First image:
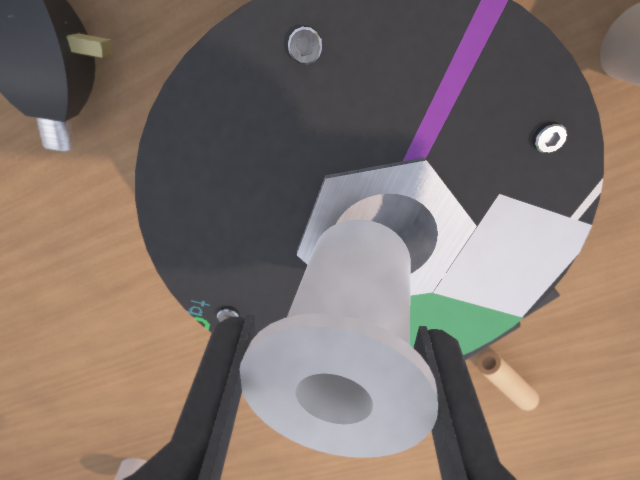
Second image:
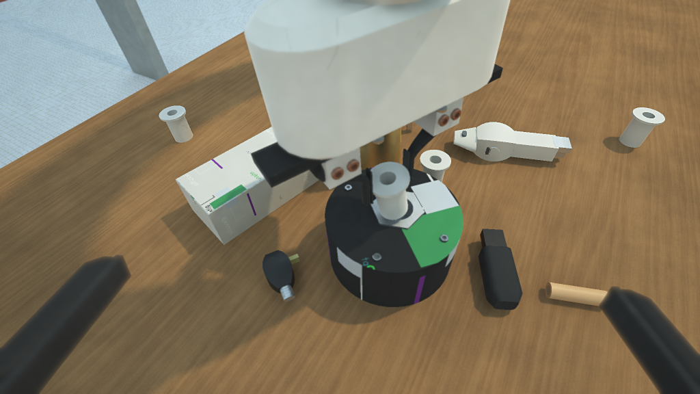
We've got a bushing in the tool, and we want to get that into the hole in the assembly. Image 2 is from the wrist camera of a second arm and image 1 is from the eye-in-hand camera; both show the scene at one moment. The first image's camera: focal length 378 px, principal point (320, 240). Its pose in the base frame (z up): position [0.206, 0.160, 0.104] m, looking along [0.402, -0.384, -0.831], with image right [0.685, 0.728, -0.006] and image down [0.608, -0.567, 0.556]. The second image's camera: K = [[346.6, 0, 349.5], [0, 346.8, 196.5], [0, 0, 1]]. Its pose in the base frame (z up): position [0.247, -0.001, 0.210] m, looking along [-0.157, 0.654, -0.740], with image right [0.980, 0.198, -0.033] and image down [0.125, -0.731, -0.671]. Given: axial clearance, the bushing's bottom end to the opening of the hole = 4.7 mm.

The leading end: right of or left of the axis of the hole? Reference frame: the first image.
Left
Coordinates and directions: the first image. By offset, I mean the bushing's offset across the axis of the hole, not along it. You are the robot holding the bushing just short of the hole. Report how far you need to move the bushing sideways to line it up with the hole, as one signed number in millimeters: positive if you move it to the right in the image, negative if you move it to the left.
+4.9 mm
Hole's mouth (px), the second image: (397, 207)
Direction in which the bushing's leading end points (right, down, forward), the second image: [0.21, 0.58, 0.78]
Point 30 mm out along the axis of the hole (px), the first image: (417, 377)
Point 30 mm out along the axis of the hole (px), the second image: (400, 172)
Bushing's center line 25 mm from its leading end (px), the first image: (338, 375)
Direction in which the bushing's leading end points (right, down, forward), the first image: [0.20, -0.52, 0.83]
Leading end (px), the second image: (393, 207)
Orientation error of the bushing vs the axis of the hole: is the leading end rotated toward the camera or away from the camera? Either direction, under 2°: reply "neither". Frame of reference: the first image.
Away
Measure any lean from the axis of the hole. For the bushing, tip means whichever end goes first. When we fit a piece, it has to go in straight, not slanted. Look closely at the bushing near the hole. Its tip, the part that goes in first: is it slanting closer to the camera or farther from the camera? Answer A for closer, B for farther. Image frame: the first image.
B
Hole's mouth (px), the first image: (384, 241)
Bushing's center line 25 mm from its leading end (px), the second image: (388, 182)
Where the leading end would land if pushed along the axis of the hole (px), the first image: (358, 247)
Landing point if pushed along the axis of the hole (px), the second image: (392, 212)
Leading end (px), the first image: (360, 262)
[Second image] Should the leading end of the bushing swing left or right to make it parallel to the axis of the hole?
Left
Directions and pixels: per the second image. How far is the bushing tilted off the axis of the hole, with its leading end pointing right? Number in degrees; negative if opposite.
9
